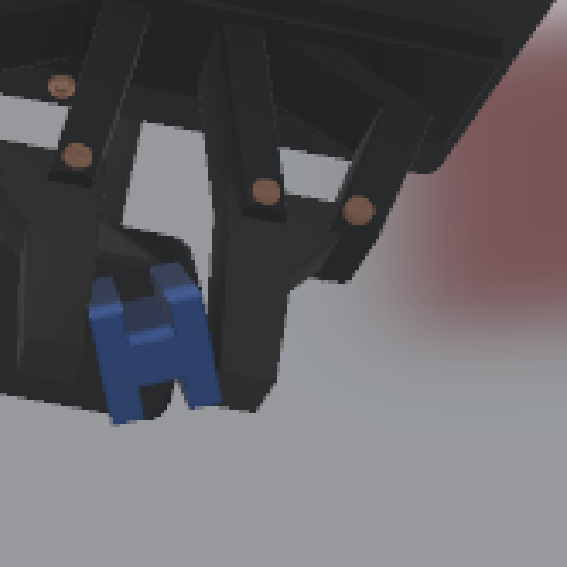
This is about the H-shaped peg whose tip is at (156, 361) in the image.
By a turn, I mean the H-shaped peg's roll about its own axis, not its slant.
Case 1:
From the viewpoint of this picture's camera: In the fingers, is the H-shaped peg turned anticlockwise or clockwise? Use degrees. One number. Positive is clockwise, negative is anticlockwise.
-22
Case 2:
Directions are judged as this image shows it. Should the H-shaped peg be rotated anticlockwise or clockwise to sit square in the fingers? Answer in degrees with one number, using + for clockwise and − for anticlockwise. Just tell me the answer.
22
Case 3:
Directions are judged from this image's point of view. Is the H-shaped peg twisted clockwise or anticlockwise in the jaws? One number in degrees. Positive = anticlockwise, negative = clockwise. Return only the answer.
22
